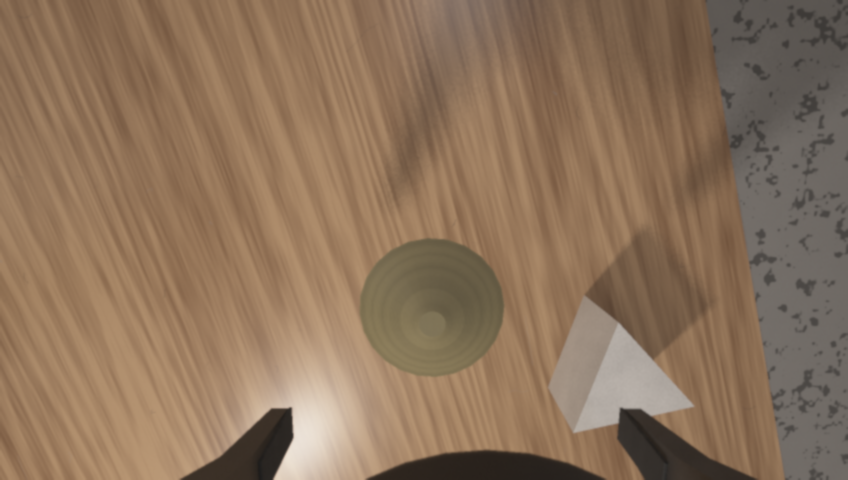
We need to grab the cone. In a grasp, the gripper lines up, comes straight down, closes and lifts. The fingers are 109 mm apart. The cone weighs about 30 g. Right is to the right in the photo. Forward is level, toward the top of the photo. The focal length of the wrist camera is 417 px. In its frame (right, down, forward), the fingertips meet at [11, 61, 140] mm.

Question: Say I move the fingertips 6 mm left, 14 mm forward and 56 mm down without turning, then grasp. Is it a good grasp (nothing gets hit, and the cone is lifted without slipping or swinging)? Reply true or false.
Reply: false

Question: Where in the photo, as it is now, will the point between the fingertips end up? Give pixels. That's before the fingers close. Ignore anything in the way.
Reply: [433, 322]
